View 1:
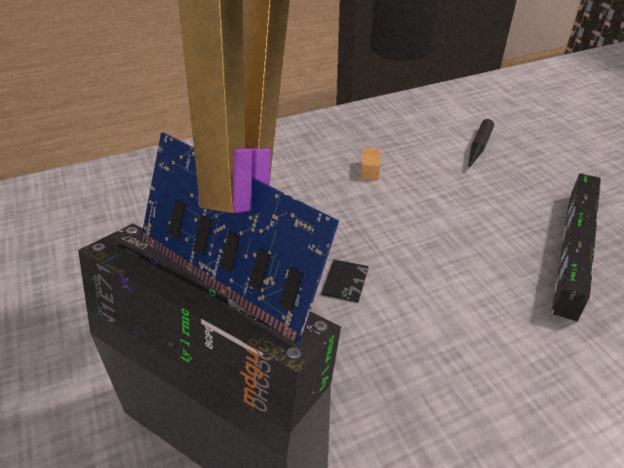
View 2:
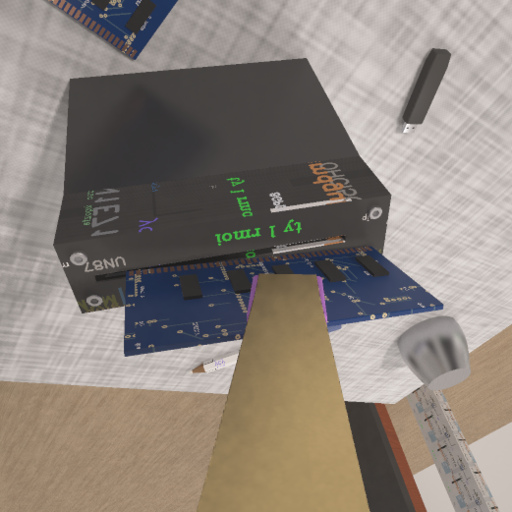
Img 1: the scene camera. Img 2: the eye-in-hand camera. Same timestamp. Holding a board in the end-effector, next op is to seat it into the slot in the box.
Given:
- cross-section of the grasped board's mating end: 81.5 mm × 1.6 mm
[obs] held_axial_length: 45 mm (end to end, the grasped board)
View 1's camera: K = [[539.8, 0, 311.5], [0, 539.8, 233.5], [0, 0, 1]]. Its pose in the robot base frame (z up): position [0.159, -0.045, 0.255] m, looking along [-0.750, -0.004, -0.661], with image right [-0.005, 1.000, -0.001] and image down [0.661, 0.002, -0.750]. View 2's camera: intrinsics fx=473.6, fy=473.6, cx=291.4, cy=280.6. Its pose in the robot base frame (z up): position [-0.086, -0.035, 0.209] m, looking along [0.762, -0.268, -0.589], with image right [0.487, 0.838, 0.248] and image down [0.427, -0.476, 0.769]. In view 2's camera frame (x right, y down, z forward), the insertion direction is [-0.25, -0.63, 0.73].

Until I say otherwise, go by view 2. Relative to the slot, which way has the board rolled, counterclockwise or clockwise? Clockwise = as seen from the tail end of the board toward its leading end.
Clockwise
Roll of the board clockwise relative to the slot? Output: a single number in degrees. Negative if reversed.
5
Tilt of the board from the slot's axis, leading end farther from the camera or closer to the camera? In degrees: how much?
14° farther
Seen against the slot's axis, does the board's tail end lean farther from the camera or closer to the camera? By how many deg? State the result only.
14° closer
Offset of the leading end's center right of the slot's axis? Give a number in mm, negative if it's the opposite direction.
9.5
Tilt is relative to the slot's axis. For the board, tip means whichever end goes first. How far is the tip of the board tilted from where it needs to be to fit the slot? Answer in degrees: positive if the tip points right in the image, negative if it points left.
-5°
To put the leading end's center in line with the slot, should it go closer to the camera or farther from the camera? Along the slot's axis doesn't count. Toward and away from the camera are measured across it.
Closer
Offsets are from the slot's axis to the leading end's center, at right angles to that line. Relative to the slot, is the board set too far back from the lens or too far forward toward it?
Too far back from the lens, 1.7 mm.
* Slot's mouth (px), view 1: [193, 283]
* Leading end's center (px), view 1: [212, 287]
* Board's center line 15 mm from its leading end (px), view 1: [221, 250]
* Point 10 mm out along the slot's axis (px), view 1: [193, 261]
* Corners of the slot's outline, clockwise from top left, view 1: [117, 245], [122, 243], [281, 327], [278, 330]
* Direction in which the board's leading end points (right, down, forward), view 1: [-0.28, 0.90, 0.34]
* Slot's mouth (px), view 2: [226, 257]
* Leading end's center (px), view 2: [257, 259]
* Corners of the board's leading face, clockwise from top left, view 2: [132, 270], [366, 246], [365, 250], [133, 275]
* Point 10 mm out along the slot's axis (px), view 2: [231, 276]
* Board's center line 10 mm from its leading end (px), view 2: [264, 271]
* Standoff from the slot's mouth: 3.3 mm
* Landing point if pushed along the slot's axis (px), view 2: [255, 253]
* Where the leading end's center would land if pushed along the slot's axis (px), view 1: [212, 294]
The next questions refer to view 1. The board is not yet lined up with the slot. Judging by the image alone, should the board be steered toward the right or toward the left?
Toward the left
